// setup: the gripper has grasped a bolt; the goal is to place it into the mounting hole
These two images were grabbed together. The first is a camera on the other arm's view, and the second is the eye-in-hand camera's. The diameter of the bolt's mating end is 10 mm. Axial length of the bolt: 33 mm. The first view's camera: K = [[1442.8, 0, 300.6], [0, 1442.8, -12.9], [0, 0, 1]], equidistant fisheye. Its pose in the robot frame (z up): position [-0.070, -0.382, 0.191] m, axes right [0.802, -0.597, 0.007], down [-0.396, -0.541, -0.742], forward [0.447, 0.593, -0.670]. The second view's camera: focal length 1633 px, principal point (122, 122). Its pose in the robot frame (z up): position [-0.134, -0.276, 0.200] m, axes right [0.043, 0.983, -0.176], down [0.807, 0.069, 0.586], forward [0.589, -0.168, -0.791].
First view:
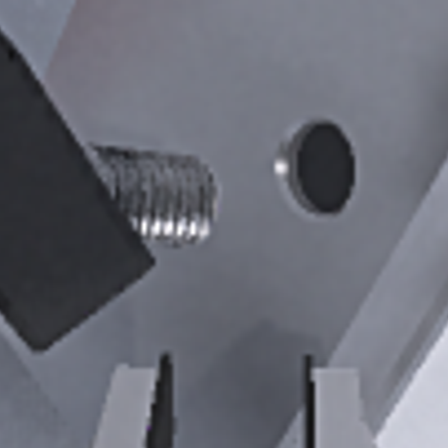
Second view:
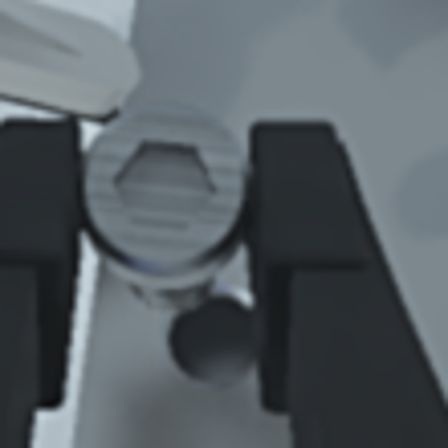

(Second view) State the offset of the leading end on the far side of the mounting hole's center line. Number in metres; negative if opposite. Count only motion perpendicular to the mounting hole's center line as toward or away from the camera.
0.0019
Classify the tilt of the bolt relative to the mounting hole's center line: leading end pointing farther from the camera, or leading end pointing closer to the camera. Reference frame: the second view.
farther
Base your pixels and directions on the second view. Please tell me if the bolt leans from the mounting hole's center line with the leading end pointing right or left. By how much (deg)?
3 degrees left
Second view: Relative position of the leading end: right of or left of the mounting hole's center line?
left
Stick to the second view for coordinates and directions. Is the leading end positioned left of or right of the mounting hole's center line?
left
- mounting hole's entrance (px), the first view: (314, 168)
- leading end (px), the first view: (191, 202)
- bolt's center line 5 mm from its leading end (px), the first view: (155, 199)
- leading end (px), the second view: (172, 268)
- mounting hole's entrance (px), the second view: (214, 335)
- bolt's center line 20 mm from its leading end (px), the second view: (167, 221)
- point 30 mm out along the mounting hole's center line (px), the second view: (191, 252)
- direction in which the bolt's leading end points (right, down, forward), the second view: [0.05, 0.30, 0.95]
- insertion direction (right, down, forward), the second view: [0.13, 0.39, 0.91]
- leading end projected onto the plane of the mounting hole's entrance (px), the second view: (190, 325)
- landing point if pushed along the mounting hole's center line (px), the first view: (326, 189)
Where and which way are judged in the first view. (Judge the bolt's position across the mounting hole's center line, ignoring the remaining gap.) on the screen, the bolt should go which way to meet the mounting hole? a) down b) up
b
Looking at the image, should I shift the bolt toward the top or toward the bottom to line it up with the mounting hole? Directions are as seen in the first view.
Shift it toward the top of the image.
